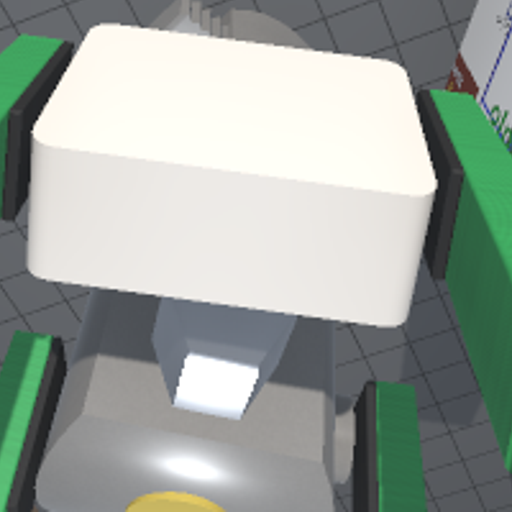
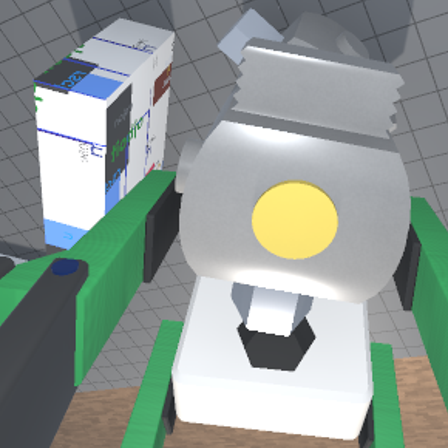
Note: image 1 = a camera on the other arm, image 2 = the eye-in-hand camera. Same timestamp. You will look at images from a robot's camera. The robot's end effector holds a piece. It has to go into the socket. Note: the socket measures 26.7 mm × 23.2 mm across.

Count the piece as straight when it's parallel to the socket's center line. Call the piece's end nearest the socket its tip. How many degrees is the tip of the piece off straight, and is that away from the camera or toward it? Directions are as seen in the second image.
16°, toward the camera
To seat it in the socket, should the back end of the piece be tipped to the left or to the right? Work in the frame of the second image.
left
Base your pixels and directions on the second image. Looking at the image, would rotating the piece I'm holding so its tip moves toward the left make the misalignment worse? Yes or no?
Yes
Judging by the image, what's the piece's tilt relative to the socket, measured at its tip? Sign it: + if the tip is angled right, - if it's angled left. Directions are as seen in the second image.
-5°
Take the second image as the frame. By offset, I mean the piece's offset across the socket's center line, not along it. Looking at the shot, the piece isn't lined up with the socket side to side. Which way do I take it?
Right
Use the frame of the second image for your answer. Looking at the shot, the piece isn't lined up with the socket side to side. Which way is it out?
Left
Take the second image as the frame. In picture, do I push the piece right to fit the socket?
Yes
